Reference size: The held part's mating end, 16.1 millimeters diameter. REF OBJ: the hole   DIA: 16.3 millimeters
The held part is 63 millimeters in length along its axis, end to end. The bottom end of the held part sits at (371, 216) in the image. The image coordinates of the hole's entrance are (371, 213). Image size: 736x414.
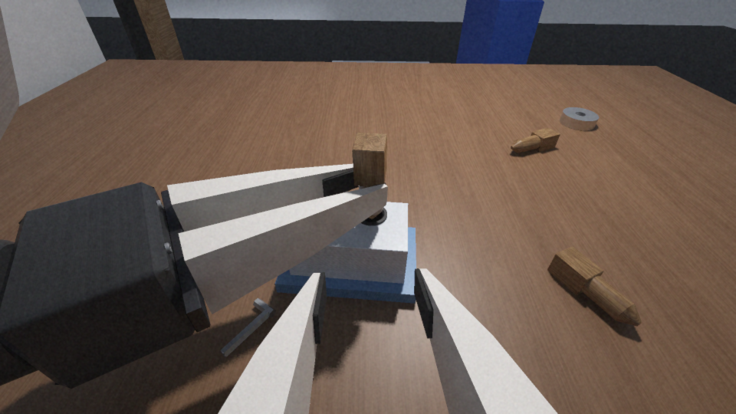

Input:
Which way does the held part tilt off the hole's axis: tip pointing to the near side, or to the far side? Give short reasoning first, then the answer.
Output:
Tip at (371, 216)
50 mm back along its center line: (370, 159)
If it were straight, that would be at (373, 155)
The difference has a component of 3.9 px to the near side
At about 0.88 px/mm, that's 3.9 / 0.88 = 4.4 mm
Its back end leans asin(4.4 / 50) = 5° that way, so its tip points to the far side
Answer: far side

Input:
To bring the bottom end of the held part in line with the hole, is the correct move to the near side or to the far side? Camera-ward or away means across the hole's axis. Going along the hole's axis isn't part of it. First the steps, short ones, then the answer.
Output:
Tip at (371, 216), hole at (371, 213)
Gap along the axis ≈ 1.8 mm
Pushed straight in, it lands at (371, 218)
Its miss has a component of 5.4 px to the near side
Scale that way ≈ 0.93 px/mm
Offset = 5.4 / 0.93 = 5.8 mm
Answer: far side

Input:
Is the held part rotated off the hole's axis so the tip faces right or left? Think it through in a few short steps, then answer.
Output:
Tip at (371, 216)
50 mm back along its center line: (370, 159)
If it were straight, that would be at (373, 155)
The difference has a component of 2.5 px left
At about 1.66 px/mm, that's 2.5 / 1.66 = 1.5 mm
Its back end leans asin(1.5 / 50) = 2° that way, so its tip points right
Answer: right
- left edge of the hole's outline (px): (360, 213)
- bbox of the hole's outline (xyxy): [360, 206, 382, 220]
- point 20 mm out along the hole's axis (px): (372, 191)
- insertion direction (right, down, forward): [-0.01, 0.77, 0.64]
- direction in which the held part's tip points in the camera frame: [0.02, 0.71, 0.71]
